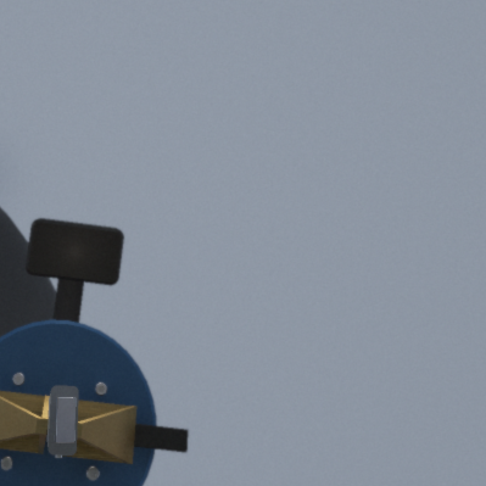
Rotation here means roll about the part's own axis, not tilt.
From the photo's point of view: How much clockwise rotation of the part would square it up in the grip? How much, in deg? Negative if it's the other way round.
4.5
